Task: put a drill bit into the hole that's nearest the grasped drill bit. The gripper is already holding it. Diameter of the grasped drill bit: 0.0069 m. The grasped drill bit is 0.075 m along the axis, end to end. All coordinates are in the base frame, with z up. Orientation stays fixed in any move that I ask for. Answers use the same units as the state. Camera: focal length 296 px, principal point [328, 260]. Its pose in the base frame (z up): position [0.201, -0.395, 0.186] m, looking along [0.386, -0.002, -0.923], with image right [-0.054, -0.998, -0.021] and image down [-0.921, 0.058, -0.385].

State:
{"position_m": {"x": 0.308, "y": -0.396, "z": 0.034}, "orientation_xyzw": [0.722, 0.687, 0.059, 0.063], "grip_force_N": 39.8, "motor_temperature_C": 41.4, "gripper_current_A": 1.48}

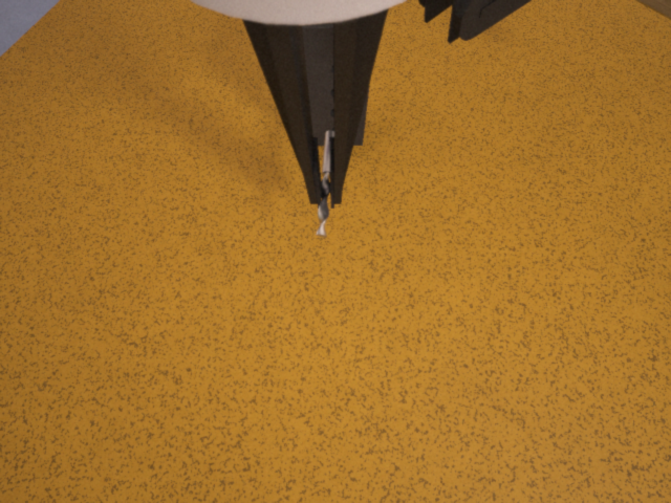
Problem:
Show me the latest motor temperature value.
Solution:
41.4 C
